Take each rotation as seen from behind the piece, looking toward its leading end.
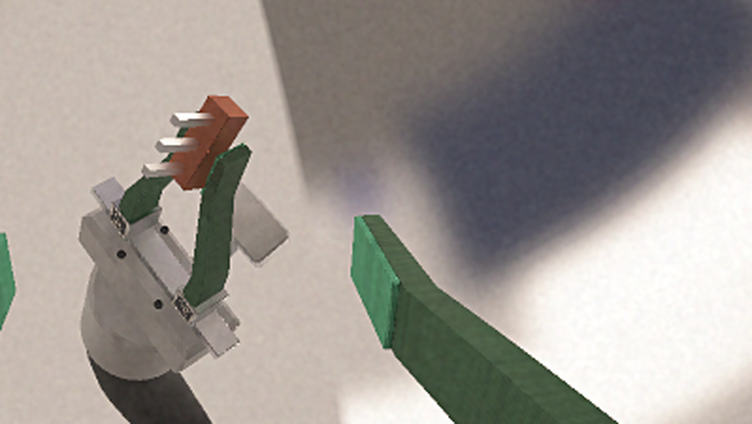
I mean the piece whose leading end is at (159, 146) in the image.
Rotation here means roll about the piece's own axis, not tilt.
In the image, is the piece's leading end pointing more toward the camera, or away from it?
toward

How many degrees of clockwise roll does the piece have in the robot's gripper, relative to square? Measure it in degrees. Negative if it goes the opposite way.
7
